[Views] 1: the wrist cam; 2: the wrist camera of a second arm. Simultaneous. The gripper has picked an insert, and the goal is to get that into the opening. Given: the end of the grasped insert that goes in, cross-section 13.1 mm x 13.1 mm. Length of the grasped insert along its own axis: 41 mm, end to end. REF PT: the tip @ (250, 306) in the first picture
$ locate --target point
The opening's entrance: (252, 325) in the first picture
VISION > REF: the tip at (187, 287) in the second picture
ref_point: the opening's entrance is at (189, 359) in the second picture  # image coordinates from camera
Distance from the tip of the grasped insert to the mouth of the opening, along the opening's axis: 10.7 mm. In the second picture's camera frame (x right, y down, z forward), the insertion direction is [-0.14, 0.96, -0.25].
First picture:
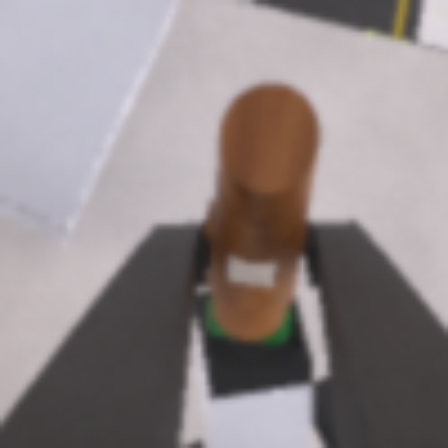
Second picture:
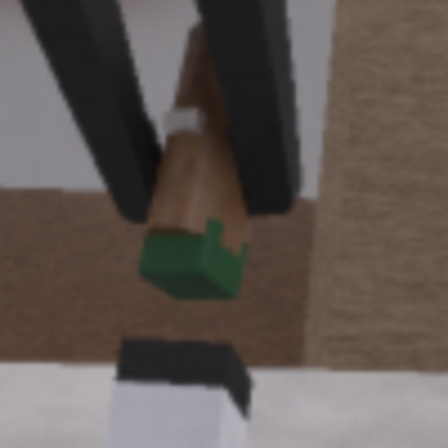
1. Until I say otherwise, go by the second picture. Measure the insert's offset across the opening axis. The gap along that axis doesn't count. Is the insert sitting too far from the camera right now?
No
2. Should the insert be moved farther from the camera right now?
Yes
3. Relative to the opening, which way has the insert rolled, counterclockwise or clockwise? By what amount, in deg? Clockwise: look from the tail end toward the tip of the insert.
17° clockwise
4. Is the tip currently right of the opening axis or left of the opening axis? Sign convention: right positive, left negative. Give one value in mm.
-2
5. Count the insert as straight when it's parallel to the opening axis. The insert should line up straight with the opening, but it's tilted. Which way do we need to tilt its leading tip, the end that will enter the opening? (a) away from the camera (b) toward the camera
b
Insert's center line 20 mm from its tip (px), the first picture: (258, 229)
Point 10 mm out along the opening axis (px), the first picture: (251, 289)
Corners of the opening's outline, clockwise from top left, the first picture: (202, 297), (286, 285), (304, 355), (215, 369)
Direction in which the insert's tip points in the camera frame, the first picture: [-0.08, 0.68, 0.73]
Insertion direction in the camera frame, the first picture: [0.00, 0.72, 0.69]
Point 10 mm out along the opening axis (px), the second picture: (198, 301)
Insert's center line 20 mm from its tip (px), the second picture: (211, 170)
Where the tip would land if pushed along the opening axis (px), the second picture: (177, 350)
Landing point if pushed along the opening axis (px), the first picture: (250, 346)
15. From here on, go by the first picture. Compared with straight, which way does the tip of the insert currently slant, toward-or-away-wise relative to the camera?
Away from the camera
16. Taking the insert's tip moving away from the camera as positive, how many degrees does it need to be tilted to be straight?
-3°
